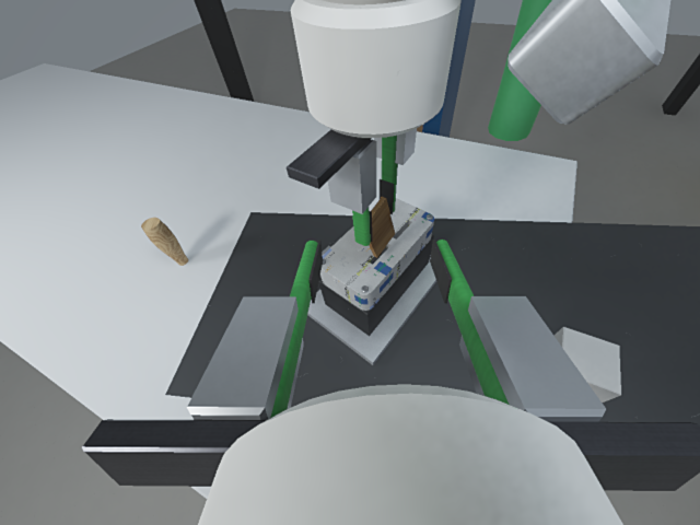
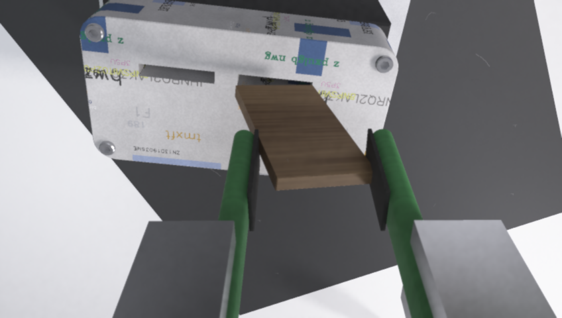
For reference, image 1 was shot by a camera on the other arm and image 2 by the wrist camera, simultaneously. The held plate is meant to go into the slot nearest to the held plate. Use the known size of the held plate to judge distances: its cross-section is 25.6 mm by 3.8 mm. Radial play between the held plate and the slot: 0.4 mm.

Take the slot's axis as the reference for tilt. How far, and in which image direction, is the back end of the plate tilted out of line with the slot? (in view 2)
16.5° to the right

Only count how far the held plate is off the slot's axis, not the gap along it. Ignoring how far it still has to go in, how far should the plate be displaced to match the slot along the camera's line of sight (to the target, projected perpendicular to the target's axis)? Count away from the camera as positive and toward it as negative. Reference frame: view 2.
+4 mm

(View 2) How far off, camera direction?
4 mm too close to the camera.

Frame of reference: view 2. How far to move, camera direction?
4 mm away from the camera.

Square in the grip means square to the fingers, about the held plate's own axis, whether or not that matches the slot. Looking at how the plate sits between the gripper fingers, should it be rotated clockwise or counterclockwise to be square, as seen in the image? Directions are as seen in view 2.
Counterclockwise

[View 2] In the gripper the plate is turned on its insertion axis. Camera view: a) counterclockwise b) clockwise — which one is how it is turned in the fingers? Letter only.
b

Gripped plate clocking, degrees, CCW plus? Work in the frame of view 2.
-8.3°
